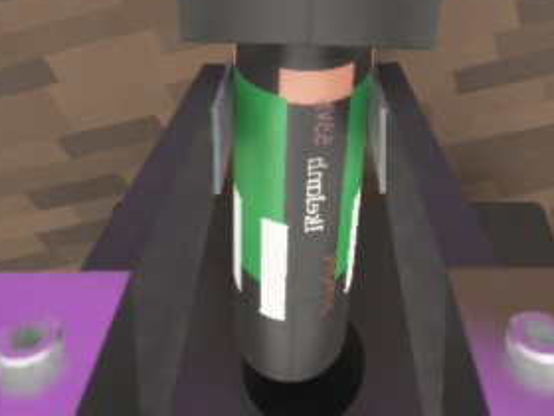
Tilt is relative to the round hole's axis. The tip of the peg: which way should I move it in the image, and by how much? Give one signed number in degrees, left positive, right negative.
-2°

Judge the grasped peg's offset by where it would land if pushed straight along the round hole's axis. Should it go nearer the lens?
Yes

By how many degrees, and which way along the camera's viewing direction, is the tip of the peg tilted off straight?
7° toward the camera

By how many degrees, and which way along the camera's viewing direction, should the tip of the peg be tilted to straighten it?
7° away from the camera

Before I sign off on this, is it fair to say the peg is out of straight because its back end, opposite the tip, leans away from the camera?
Yes

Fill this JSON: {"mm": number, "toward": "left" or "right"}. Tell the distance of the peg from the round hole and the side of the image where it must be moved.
{"mm": 2.8, "toward": "right"}

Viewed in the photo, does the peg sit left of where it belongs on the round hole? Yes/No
Yes
